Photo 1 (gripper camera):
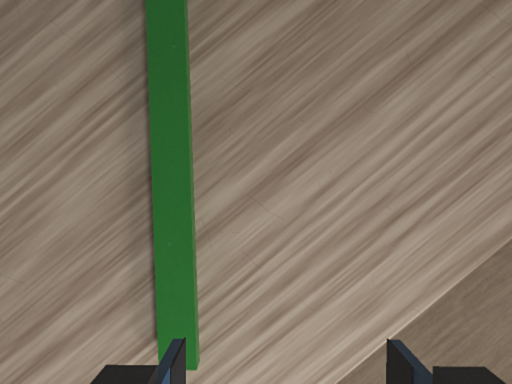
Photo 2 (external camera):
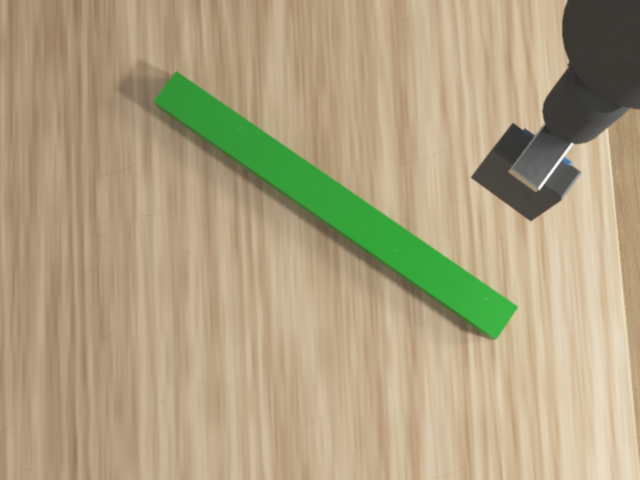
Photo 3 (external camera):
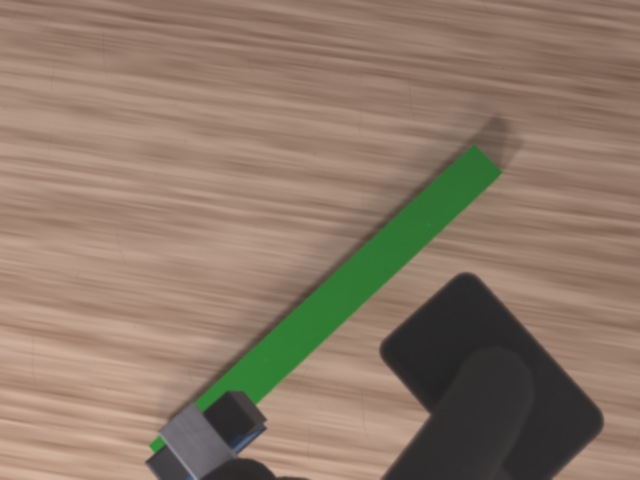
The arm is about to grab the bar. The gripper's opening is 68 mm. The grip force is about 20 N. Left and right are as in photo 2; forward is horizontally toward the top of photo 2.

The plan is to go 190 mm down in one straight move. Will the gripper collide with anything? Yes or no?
Yes
